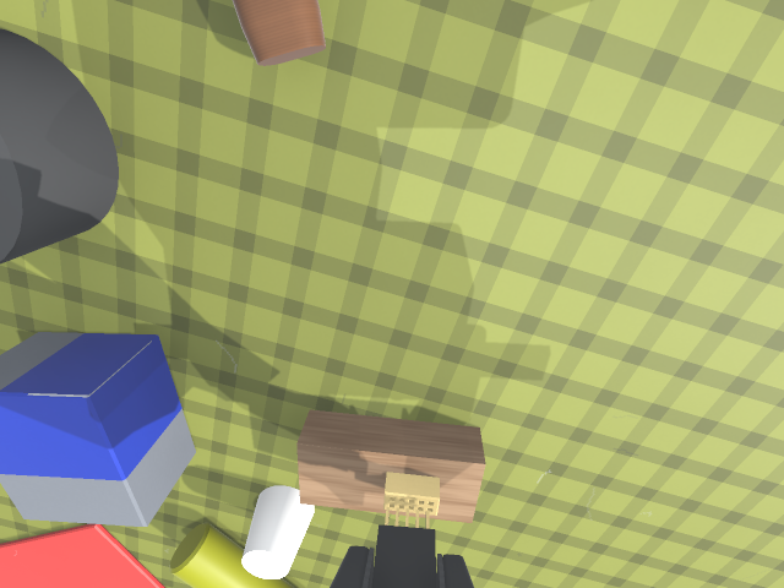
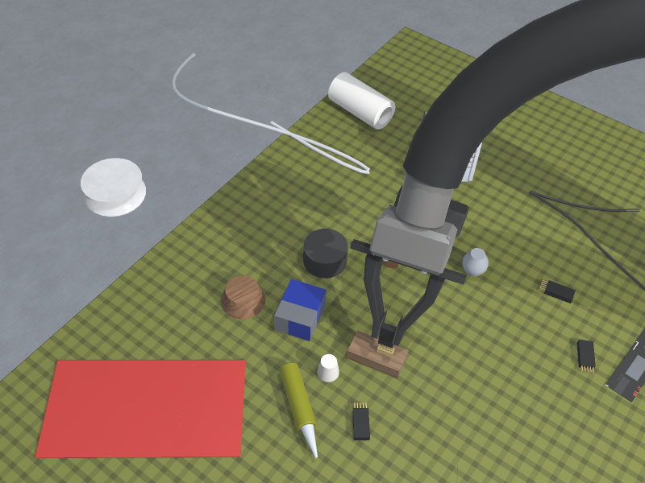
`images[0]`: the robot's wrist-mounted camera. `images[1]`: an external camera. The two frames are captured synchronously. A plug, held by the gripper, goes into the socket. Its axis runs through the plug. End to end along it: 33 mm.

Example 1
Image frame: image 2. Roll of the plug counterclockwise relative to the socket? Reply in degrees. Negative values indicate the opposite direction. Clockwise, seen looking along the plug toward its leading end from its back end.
3

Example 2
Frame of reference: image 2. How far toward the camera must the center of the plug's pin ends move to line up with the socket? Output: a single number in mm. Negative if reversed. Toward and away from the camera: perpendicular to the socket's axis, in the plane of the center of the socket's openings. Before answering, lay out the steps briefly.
Image 2: leading end at (385, 346), socket at (386, 348)
Image 1: leading end at (407, 512), socket at (411, 505)
Let g be the gap along the axis, d the offset away from image 2's camera, and s the offset to the right in image 2
s ≈ -0.8 mm
In image 2 it looks 1.3 mm out along the axis: 0.52 g + 0.86 d = 1.3
In image 1 it looks 1.8 mm out along the axis: 0.81 g - 0.59 d - 0.09 s = 1.8
Solving: g = 2.2 mm, d = 0.2 mm
So: 0.2

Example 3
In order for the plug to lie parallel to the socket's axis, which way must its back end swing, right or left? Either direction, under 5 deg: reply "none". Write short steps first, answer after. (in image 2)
Leading end at (385, 346)
30 mm back along its center line: (388, 328)
If it were straight, that would be at (388, 328)
The difference has a component of 0.0 px left
At about 1.14 px/mm, that's 0.0 / 1.14 = 0.0 mm
Its back end leans asin(0.0 / 30) = 0° that way
So: none

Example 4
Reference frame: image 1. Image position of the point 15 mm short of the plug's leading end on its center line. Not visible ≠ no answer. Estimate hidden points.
(404, 574)

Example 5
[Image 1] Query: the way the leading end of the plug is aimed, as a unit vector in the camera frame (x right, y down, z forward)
[0.08, -0.44, 0.90]

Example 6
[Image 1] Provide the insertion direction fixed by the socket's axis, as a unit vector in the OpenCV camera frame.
[0.08, -0.44, 0.90]

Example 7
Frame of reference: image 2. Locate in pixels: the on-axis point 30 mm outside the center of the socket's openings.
(389, 330)

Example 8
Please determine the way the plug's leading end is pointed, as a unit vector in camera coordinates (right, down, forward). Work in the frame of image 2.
[-0.02, 0.62, 0.78]

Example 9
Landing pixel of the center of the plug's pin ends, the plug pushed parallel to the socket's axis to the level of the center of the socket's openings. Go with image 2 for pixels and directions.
(385, 347)

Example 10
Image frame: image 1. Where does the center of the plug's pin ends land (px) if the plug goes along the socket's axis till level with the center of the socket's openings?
(407, 504)

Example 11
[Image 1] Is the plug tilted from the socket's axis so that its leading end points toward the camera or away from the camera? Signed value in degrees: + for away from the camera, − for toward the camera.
0
